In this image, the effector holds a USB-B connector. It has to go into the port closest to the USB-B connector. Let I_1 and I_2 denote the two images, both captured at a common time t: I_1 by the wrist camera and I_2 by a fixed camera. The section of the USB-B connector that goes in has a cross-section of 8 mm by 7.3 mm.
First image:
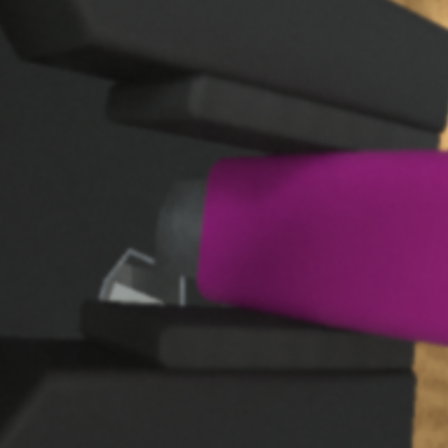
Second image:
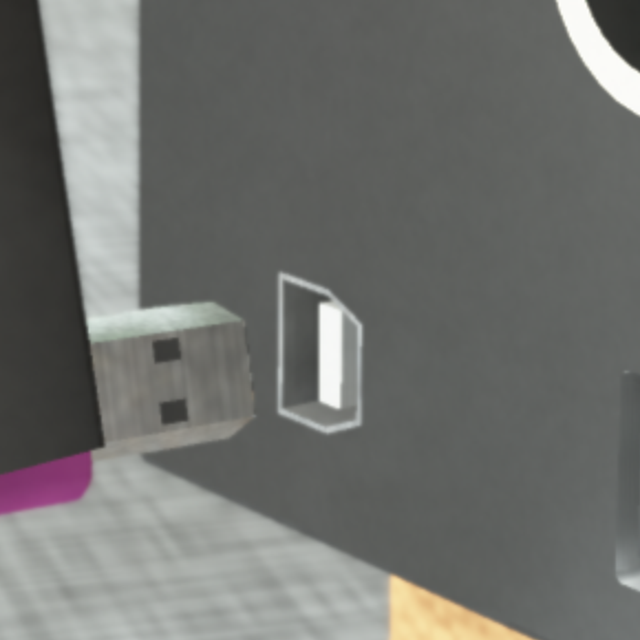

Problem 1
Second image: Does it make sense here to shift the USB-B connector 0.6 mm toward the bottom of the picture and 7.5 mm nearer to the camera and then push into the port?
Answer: No. That move goes the wrong way. Swing the USB-B connector's tail end 2° toward the bottom of the picture, pivoting on its leading end. Roll it 16° clockwise, as seen from its tail end. Move the USB-B connector 0.6 mm toward the bottom of the picture and 7.5 mm further from the camera. Then push it straight in.
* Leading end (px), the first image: (197, 229)
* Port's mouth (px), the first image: (142, 306)
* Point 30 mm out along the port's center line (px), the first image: (314, 350)
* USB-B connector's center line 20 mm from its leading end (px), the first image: (321, 239)
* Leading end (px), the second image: (217, 369)
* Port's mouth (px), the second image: (319, 358)
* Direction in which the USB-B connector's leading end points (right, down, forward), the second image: [0.72, -0.07, 0.69]
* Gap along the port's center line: 12.5 mm
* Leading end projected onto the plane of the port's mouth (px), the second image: (386, 333)
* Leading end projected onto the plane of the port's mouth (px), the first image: (138, 222)
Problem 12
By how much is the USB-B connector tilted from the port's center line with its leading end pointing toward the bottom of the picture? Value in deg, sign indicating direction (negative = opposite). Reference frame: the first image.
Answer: 1
